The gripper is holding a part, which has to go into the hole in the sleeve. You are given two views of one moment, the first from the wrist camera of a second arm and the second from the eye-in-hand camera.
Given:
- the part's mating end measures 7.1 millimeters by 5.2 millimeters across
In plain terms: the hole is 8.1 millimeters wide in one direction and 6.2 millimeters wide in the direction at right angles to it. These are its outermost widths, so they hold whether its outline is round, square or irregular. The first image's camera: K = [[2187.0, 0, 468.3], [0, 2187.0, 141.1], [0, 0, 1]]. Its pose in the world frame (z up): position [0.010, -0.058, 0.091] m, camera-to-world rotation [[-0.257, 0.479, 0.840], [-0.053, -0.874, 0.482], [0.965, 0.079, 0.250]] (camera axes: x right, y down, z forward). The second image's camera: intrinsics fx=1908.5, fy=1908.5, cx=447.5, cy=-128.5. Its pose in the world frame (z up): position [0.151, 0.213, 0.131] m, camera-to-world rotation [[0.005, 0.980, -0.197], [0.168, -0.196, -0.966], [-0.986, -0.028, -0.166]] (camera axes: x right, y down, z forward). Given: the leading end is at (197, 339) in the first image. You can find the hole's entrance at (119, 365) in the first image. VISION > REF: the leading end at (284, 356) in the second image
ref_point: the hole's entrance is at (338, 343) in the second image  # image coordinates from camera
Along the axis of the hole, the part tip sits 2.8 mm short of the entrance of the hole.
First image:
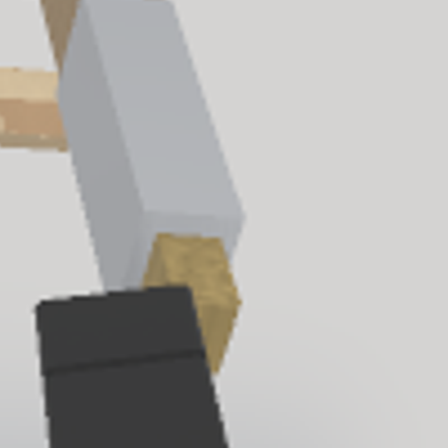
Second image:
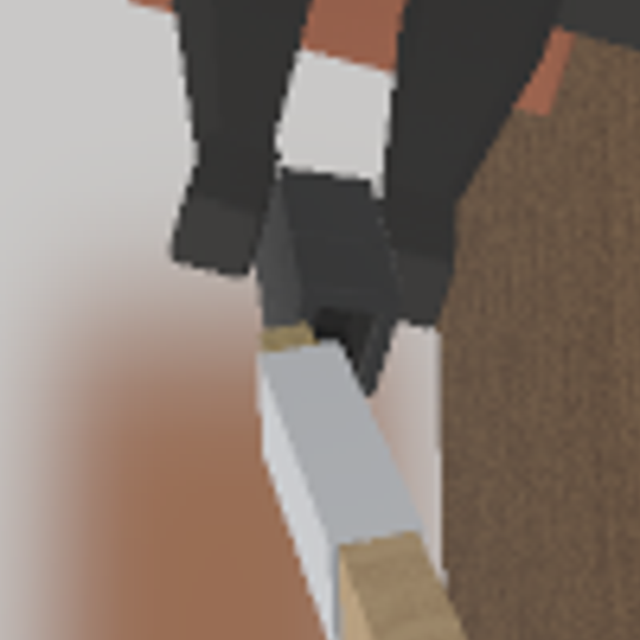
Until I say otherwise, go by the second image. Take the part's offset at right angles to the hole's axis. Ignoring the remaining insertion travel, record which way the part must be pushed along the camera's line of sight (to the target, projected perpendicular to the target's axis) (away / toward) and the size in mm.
Away, 2.1 mm
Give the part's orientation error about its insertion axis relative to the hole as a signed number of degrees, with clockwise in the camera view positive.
-16°
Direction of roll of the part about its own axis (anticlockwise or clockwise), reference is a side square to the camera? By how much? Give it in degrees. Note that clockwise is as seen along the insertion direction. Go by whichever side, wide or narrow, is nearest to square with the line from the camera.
Unclear from this view: somewhere between 38° clockwise and 10° clockwise. A closer look or another angle would help.
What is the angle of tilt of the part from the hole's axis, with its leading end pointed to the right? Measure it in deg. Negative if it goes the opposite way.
-7
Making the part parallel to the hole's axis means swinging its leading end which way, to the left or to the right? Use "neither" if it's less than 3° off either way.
right
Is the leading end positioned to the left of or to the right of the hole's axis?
left
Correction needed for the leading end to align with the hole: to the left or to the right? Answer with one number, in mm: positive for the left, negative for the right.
-5.8
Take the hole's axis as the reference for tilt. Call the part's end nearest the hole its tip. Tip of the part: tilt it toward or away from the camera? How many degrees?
Toward, 7°
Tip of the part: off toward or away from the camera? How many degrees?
Away, 7°
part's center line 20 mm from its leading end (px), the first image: (152, 182)
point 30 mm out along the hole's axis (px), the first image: (87, 177)
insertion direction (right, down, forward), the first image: [0.23, 0.45, -0.86]
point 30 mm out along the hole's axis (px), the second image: (381, 546)
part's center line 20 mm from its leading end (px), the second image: (326, 461)
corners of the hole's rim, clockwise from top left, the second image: (320, 308), (376, 315), (357, 378), (300, 371)
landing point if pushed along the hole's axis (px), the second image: (281, 339)
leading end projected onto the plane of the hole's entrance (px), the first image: (202, 359)
